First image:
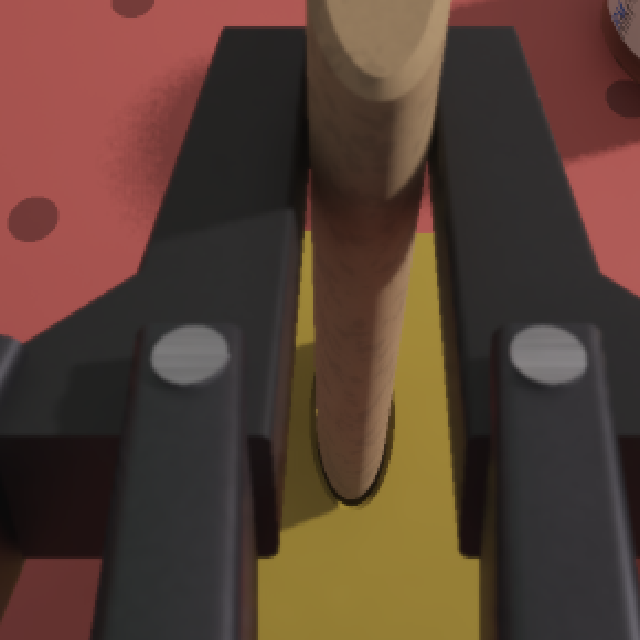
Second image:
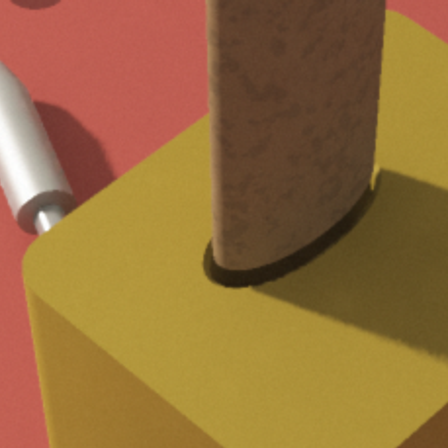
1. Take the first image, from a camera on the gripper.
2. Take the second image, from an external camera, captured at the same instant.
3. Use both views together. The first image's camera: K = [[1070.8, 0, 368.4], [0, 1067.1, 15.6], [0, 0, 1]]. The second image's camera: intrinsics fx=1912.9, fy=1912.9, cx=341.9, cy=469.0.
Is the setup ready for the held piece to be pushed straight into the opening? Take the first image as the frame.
Yes. It's lined up and straight, so guide it straight in.
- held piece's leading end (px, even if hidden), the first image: (351, 410)
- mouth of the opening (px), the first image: (352, 411)
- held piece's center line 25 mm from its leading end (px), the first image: (354, 356)
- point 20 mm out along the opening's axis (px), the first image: (354, 370)
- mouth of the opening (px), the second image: (293, 218)
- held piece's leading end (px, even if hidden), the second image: (294, 213)
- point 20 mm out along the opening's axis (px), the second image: (296, 109)
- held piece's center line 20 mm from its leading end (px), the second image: (297, 103)
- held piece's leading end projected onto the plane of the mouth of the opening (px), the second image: (294, 218)
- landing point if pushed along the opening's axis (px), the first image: (351, 412)
